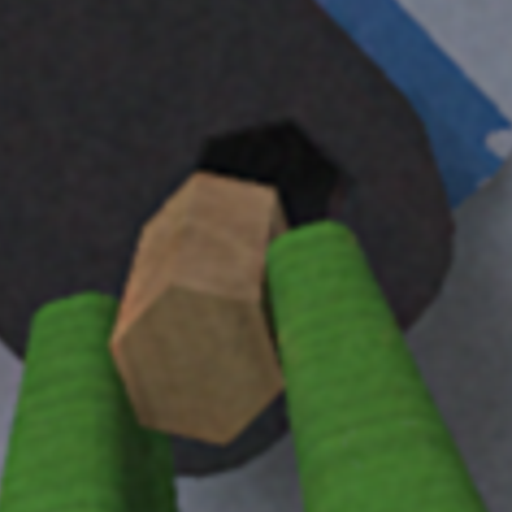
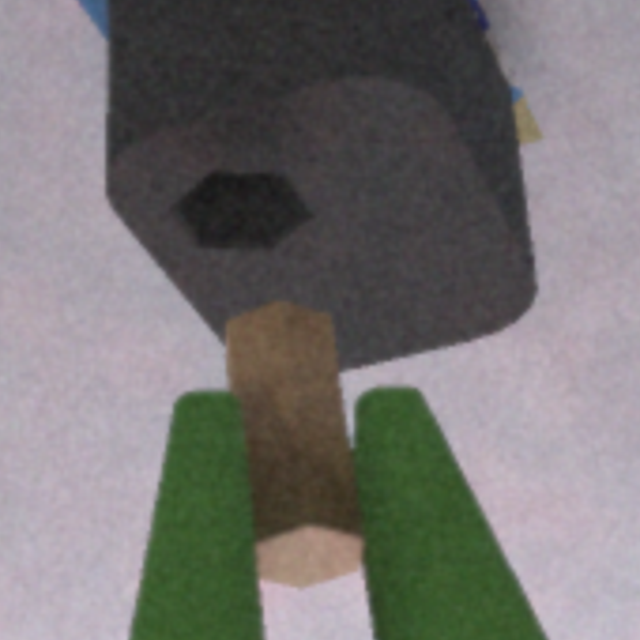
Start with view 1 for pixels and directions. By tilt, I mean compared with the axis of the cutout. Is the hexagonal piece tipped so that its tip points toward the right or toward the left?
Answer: Its tip points toward the right.
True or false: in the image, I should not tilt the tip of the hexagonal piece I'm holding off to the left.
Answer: False
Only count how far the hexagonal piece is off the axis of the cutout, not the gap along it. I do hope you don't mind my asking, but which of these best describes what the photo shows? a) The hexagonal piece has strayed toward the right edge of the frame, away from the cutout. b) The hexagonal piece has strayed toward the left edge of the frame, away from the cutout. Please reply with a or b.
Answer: b
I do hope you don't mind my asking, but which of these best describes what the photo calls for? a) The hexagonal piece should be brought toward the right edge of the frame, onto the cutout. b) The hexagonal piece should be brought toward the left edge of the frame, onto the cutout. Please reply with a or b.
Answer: a
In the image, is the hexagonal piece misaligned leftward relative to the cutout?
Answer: Yes
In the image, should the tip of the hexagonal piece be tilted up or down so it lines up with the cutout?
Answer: down
